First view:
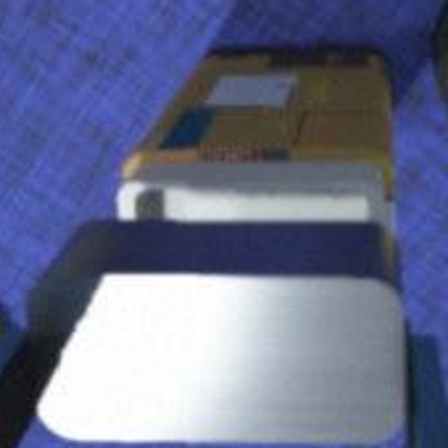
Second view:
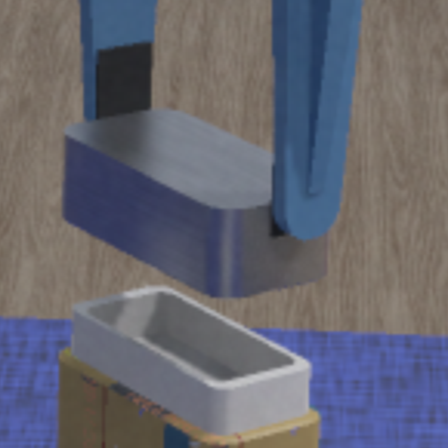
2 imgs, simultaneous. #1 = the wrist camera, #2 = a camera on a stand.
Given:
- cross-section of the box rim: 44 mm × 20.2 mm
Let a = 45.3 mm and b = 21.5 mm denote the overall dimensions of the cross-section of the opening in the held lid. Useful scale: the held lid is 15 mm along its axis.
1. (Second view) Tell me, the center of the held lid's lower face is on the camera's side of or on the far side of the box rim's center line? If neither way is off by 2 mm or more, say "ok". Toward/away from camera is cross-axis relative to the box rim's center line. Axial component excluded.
ok
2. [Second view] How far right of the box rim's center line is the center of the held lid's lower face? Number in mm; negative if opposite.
0.0
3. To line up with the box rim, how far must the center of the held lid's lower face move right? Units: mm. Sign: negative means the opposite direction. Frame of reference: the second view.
0.0
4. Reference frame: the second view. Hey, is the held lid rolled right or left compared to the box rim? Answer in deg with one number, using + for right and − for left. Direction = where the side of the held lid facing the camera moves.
0
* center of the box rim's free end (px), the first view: (251, 238)
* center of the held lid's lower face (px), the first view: (235, 293)
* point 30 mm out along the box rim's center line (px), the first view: (218, 353)
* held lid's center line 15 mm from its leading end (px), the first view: (216, 359)
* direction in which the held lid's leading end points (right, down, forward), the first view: [0.06, -0.27, 0.96]
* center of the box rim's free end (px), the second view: (189, 335)
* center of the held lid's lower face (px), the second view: (192, 245)
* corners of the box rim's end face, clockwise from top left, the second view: (65, 305), (162, 283), (317, 366), (219, 391)
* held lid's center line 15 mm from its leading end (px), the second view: (195, 160)
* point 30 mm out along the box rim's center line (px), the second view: (195, 167)
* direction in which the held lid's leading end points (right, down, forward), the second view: [-0.06, 0.92, 0.39]
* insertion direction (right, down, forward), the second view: [-0.06, 0.92, 0.39]
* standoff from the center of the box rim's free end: 16.3 mm
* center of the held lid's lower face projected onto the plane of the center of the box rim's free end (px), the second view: (189, 335)
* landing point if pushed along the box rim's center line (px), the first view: (251, 238)
